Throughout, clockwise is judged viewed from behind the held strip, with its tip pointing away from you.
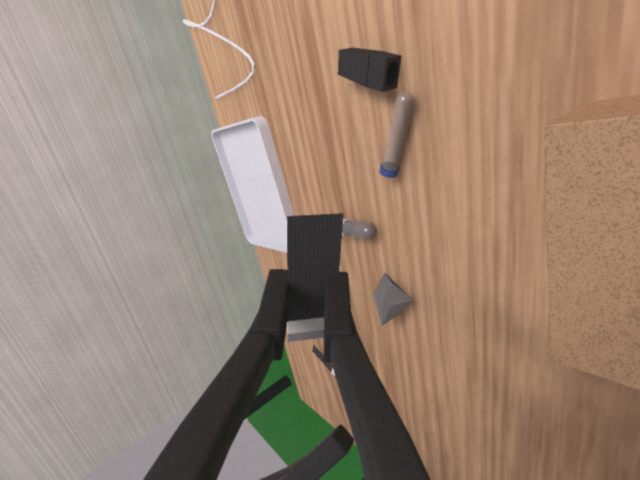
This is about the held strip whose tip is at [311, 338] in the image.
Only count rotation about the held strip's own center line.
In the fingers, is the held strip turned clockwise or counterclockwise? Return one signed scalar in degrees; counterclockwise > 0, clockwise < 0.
13.5
